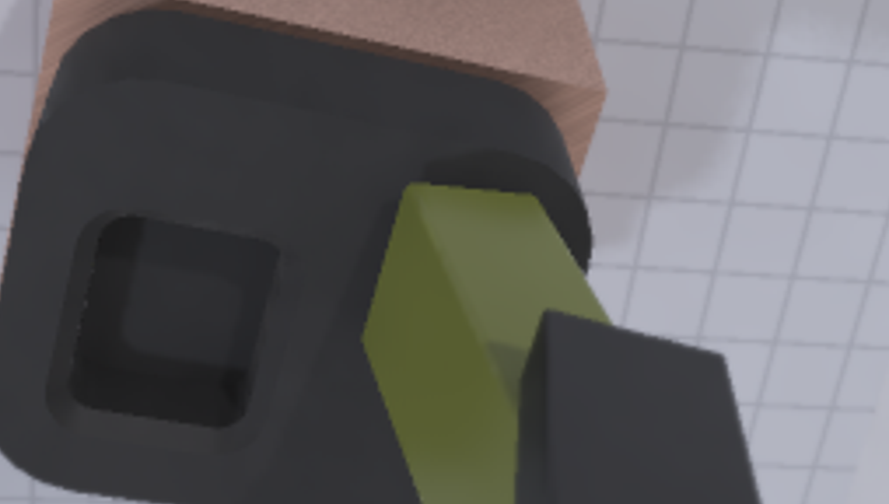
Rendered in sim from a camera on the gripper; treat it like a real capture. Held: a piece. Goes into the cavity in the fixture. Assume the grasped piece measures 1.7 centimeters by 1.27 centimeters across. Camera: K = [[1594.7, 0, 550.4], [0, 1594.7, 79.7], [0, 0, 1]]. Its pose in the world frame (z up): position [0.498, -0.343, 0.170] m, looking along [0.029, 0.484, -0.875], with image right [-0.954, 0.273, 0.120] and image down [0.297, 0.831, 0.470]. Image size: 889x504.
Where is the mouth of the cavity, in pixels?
(174, 336)
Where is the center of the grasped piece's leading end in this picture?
(447, 266)
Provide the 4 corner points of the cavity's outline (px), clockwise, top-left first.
(102, 220), (291, 254), (240, 443), (60, 416)
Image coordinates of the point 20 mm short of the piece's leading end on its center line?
(512, 401)
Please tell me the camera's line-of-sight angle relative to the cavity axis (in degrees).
33 deg
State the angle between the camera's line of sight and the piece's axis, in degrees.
36 deg
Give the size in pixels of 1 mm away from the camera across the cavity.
9.4
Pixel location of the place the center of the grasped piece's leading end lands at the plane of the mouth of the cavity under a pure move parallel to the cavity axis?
(446, 259)
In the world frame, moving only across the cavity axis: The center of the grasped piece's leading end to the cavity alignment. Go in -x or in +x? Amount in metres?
+x, 0.0254 m
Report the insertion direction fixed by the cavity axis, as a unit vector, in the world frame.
[0.04, 0.06, -1.00]
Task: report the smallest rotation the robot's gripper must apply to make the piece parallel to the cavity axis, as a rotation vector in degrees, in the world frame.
[6, 9, 1]
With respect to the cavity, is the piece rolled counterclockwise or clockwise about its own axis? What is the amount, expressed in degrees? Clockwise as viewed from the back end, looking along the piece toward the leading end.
0 deg
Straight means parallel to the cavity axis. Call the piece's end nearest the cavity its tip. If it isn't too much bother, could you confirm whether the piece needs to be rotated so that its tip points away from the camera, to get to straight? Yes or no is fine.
Yes
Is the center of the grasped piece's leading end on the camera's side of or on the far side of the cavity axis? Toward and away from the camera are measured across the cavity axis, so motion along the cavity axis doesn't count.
Camera's side
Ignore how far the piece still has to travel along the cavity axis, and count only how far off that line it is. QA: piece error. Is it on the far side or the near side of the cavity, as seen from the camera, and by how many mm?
Near side, 7.3 mm
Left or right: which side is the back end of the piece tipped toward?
Right
